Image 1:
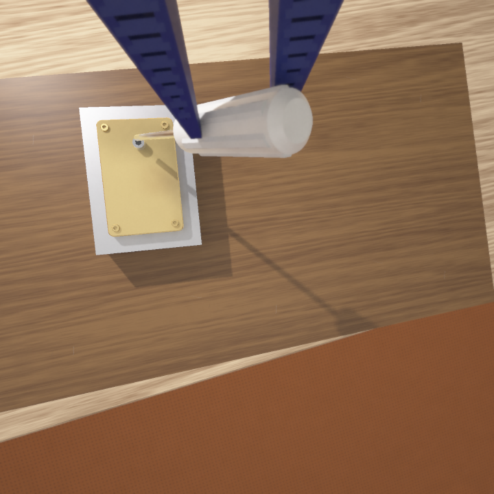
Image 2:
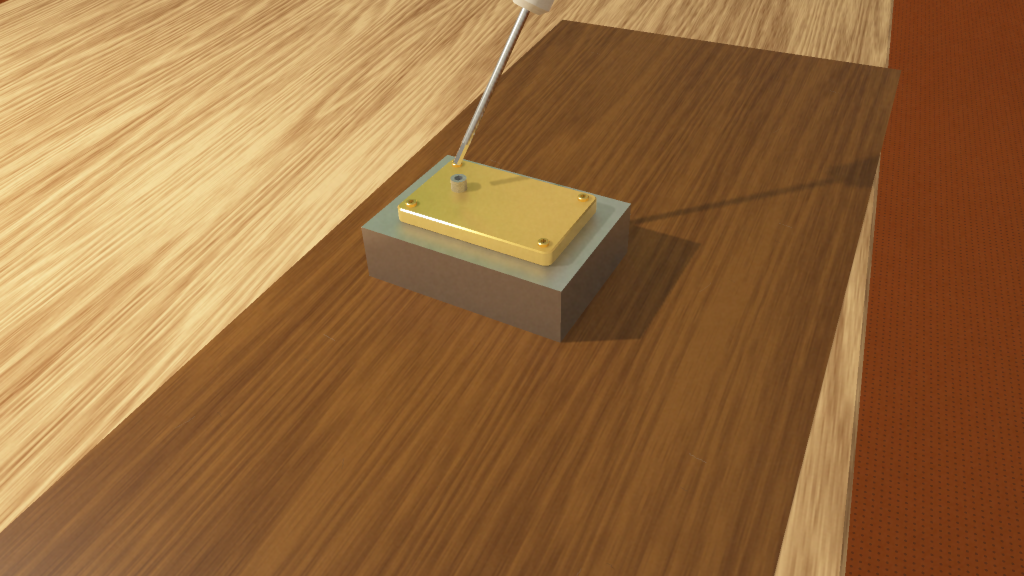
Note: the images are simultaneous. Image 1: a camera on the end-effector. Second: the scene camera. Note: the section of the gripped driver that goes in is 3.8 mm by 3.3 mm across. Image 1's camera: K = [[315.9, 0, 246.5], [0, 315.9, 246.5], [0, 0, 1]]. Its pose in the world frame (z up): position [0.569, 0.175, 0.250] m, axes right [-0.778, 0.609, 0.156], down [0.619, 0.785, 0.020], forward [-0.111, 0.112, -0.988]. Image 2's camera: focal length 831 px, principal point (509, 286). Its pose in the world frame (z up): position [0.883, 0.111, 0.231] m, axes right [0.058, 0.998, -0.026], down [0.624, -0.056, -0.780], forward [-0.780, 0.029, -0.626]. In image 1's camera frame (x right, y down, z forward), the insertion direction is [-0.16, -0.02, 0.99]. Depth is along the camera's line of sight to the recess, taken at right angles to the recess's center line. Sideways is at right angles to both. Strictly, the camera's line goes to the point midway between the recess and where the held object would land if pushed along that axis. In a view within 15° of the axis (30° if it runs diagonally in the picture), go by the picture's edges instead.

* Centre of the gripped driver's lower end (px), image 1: (136, 137)
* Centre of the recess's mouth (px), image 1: (138, 142)
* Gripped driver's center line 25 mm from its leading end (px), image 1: (150, 136)
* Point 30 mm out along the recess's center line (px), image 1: (128, 125)
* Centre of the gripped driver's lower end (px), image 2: (456, 163)
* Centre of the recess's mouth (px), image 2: (458, 177)
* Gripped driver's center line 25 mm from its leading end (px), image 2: (479, 112)
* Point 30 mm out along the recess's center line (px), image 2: (454, 117)
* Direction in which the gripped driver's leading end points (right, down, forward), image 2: [-0.42, 0.84, 0.34]
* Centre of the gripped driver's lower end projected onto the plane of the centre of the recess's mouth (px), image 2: (457, 177)
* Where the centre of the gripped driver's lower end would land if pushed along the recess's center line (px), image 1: (138, 141)

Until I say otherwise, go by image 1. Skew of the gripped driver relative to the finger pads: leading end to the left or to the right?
Left

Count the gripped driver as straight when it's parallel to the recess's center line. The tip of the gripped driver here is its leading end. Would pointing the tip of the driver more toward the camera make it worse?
No

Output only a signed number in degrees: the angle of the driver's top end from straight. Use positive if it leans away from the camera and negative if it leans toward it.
-26

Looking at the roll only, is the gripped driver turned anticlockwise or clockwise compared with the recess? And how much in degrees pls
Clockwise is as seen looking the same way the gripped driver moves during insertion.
Hard to tell from this view: probably between 11 degrees clockwise and 29 degrees anticlockwise. I'd look again from closer, or from another side.

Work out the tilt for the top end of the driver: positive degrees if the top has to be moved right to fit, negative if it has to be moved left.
-17°

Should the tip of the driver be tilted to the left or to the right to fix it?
The tip should be tilted to the right.
